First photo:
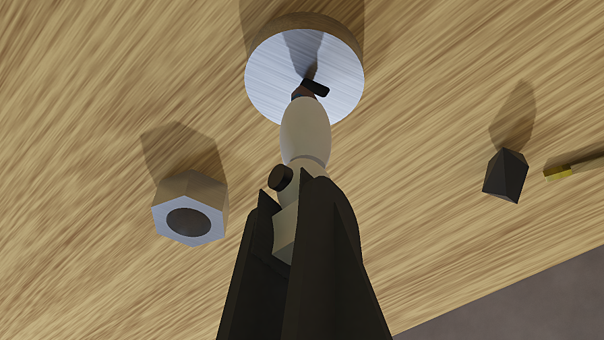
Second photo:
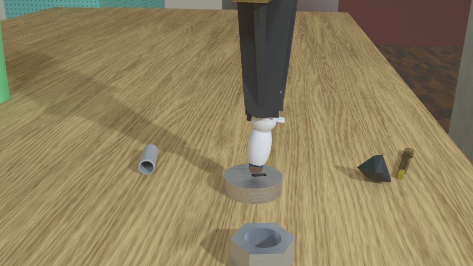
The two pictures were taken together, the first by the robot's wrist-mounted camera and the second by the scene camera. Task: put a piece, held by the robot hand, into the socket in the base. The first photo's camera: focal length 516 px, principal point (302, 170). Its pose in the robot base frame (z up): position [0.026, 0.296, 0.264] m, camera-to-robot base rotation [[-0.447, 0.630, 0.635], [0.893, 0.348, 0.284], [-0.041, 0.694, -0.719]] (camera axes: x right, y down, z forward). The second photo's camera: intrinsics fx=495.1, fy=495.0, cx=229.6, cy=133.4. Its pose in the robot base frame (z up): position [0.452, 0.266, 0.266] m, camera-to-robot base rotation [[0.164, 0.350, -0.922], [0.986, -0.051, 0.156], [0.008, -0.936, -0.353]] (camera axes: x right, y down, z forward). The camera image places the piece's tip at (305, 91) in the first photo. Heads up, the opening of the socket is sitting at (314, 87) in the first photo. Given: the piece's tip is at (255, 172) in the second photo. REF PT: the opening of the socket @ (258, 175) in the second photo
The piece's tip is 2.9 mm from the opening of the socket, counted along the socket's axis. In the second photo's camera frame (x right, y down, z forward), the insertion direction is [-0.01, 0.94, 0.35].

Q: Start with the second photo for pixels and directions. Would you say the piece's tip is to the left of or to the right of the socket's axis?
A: left
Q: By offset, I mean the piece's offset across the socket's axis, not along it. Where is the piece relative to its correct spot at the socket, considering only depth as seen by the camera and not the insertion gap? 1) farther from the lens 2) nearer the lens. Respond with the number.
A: 2
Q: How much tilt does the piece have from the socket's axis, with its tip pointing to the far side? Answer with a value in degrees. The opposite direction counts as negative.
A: +4
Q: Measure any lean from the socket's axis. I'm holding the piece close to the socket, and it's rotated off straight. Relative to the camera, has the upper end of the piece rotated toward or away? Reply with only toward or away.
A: toward
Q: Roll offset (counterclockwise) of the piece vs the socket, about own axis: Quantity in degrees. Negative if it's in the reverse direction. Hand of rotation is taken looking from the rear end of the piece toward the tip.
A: -15
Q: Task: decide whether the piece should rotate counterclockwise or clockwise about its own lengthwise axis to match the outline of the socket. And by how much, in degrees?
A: 15° counterclockwise
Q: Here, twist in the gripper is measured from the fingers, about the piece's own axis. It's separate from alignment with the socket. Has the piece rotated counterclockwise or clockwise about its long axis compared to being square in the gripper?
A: counterclockwise
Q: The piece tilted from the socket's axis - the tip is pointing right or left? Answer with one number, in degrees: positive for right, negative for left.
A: -7
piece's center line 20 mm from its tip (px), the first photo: (305, 132)
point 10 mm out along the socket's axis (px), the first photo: (314, 104)
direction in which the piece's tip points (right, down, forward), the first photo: [0.00, -0.78, 0.62]
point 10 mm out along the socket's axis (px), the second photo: (259, 162)
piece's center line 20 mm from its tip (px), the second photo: (258, 148)
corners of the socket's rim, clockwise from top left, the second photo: (251, 174), (265, 173), (266, 175), (252, 176)
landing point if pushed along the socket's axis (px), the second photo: (254, 175)
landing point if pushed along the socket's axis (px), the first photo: (305, 86)
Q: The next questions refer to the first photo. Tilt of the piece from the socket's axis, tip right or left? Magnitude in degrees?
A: 3° left
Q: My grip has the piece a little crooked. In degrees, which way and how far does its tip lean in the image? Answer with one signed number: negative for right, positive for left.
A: 3°
